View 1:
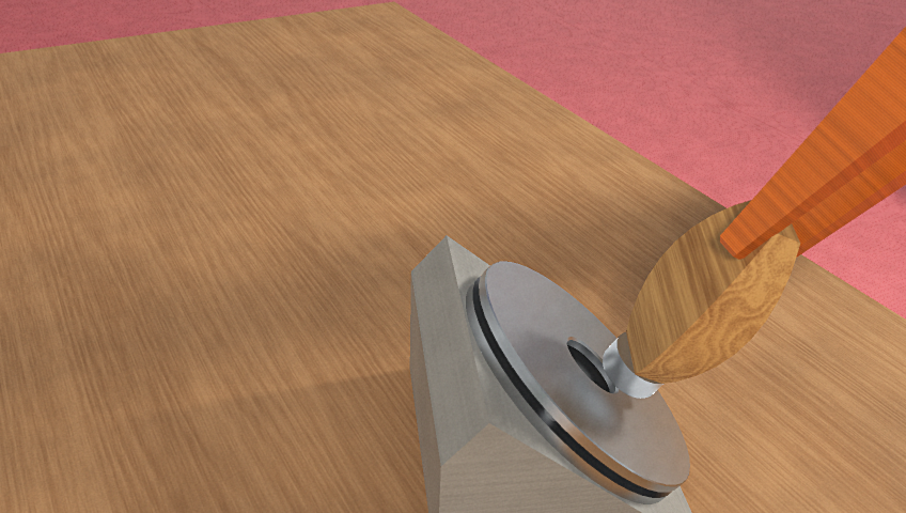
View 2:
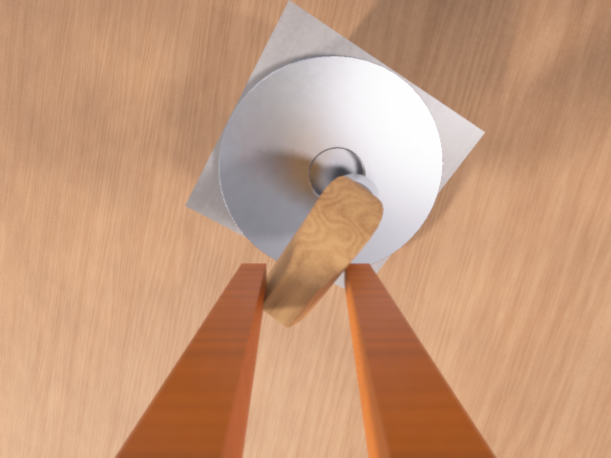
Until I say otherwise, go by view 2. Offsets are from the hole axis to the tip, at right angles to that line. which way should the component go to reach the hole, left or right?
left

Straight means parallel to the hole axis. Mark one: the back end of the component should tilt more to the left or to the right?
right

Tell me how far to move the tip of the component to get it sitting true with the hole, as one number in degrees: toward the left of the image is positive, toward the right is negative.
19°

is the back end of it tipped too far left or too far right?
left

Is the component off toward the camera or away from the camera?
away from the camera

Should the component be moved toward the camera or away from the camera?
toward the camera

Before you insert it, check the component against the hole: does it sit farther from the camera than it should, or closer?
Farther
